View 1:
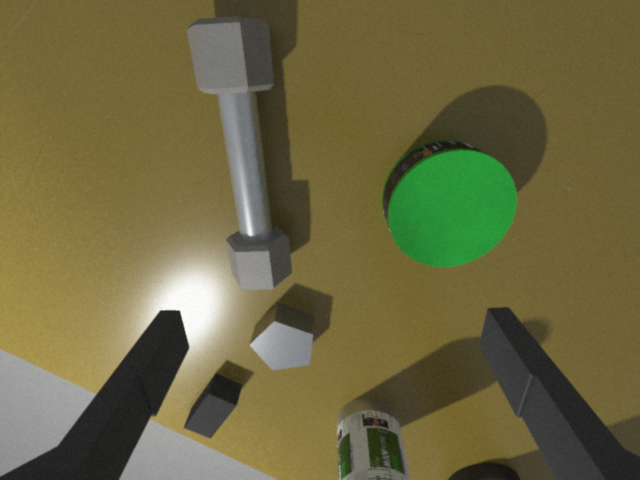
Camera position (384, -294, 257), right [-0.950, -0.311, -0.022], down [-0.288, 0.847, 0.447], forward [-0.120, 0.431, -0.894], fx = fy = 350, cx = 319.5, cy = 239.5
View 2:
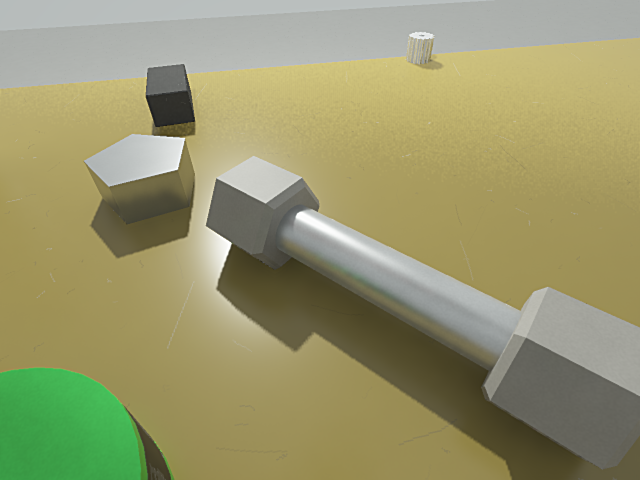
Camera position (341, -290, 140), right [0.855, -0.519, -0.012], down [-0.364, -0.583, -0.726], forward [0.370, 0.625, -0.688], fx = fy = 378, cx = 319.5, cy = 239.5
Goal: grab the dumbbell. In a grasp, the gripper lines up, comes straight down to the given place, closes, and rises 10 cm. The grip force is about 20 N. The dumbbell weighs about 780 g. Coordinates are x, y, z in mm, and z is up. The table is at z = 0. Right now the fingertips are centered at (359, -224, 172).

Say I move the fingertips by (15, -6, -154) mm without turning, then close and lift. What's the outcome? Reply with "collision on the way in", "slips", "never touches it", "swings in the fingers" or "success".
collision on the way in

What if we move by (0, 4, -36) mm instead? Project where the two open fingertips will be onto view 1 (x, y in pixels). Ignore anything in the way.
(216, 276) and (442, 273)

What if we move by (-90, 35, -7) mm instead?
(399, 437) and (632, 438)

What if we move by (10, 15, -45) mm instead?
(194, 280) and (403, 278)

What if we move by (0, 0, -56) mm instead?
(230, 246) and (433, 243)

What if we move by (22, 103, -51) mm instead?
(153, 392) and (317, 392)

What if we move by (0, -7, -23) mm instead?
(212, 272) and (468, 269)

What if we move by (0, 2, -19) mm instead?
(203, 299) and (459, 296)
